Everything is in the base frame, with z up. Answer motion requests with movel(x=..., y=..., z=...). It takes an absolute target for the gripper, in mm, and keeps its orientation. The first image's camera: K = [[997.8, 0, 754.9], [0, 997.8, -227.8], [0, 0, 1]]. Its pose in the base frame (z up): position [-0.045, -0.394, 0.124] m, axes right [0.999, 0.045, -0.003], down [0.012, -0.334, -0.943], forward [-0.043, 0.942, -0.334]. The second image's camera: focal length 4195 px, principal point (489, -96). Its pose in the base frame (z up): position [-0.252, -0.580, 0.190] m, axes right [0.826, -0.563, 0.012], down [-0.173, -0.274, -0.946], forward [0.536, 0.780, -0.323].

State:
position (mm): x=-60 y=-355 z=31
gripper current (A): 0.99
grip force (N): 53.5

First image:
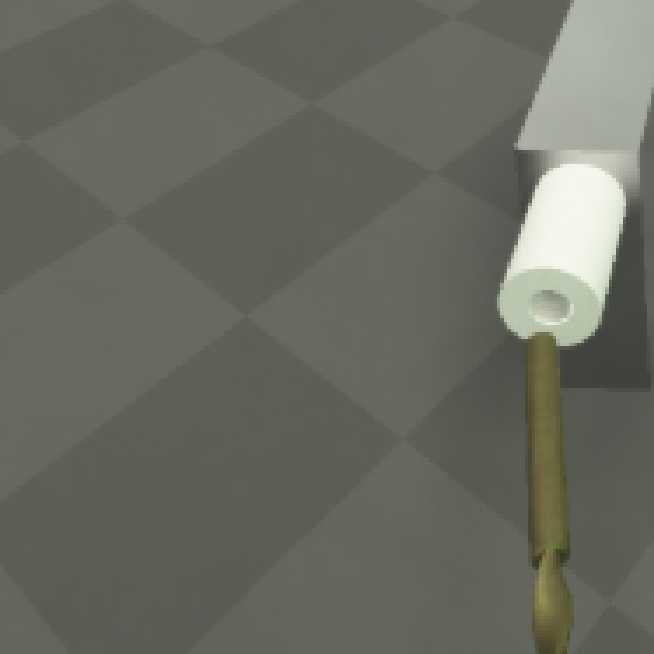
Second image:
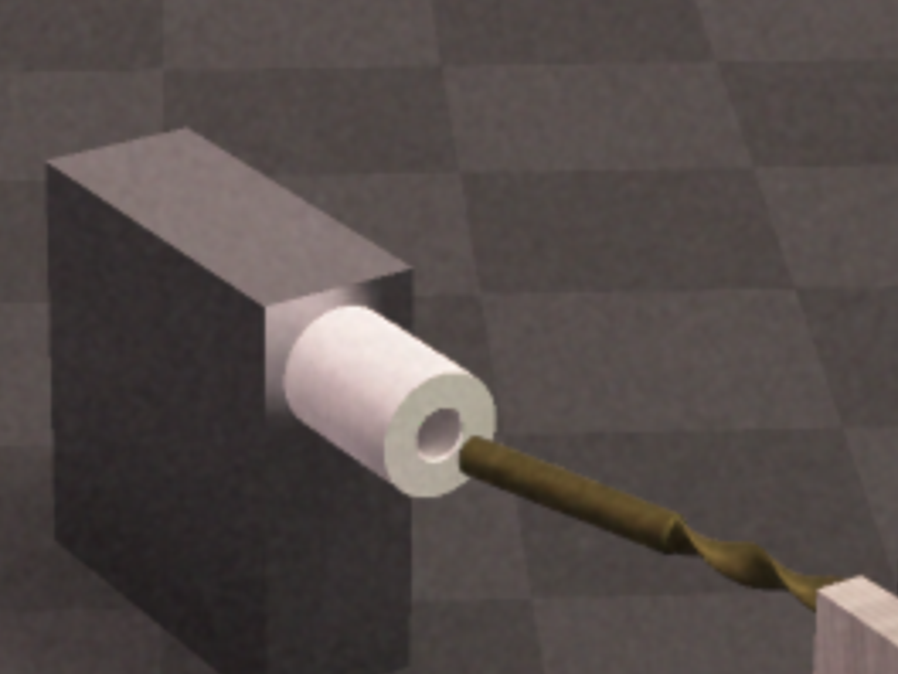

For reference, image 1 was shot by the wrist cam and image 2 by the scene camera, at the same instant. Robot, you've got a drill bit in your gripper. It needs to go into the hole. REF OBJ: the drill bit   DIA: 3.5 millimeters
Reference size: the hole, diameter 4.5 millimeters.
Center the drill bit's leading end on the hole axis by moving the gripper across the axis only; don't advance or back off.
movel(x=-60, y=-355, z=31)

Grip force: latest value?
53.5 N
